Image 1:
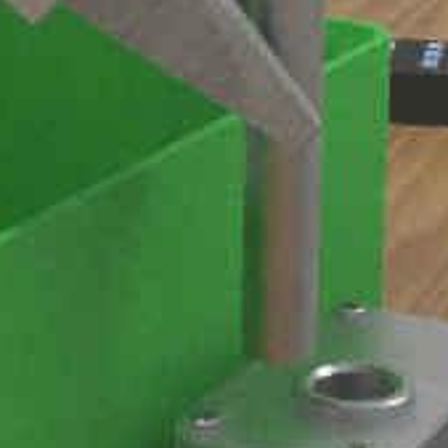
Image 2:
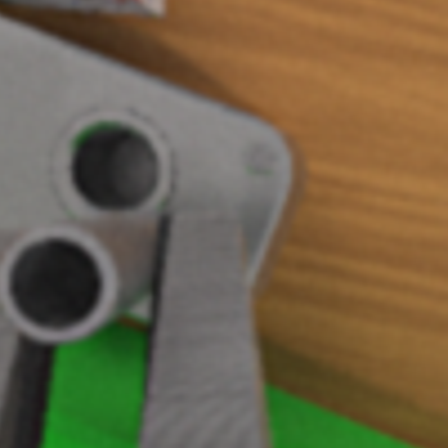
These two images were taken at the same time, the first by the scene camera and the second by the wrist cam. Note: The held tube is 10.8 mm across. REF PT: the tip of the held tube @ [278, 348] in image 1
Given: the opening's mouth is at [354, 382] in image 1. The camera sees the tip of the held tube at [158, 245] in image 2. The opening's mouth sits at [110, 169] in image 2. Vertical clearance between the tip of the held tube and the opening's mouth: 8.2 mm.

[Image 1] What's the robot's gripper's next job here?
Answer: Swing the held tube's rear end 3° to the far side, pivoting on its tip. Move the held tube 11.2 mm right and 8.0 mm to the far side. Then push it straight in.
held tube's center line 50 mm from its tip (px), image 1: [285, 12]
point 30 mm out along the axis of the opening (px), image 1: [360, 187]
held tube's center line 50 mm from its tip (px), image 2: [92, 270]
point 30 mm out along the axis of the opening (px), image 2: [56, 168]
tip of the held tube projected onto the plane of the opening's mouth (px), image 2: [169, 242]
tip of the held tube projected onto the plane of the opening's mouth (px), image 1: [277, 400]
